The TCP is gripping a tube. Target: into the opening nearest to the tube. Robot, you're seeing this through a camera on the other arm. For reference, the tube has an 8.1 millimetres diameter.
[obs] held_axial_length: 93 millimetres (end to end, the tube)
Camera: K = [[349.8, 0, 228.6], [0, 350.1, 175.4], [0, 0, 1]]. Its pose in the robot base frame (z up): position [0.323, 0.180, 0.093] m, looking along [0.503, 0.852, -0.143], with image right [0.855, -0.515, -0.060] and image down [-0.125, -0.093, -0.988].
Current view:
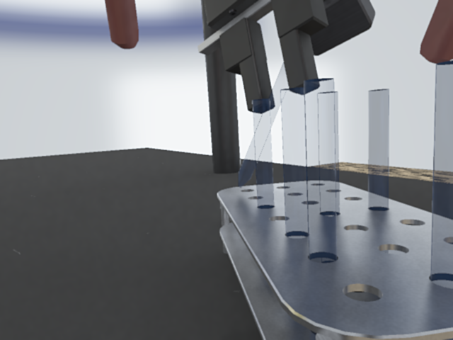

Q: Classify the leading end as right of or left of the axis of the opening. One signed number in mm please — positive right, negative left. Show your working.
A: Leading end at (239, 187), opening at (247, 190)
Gap along the axis ≈ 2.8 mm
Pushed straight in, it lands at (240, 191)
Its miss has a component of 7.5 px left
Scale that way ≈ 1.64 px/mm
Offset = 7.5 / 1.64 = 4.6 mm
Answer: -4.6
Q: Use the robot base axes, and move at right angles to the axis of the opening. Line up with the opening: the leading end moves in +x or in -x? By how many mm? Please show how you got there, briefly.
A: Move right ≈ 4.6 mm, along [0.84, -0.54, 0.00]
Move away from the camera ≈ 2.8 mm, along [0.54, 0.84, 0.00]
x: 4.6 × 0.84 + 2.8 × 0.54 = 5.4 mm
Answer: +x, 5.4 mm
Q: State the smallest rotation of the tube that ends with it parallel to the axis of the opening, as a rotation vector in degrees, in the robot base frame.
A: [-9, -24, 0]
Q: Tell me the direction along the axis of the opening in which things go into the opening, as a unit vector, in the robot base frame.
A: [0.00, 0.00, -1.00]
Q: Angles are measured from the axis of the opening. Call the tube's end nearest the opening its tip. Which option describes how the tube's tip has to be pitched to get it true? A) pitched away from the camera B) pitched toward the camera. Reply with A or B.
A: A
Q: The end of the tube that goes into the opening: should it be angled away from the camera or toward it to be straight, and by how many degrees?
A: Away from the camera, 6°
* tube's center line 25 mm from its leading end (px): (255, 148)
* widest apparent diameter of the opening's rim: 14 px
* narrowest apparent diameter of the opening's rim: 3 px
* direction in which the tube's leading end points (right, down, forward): [-0.37, 0.93, 0.05]
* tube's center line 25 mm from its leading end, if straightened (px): (237, 146)
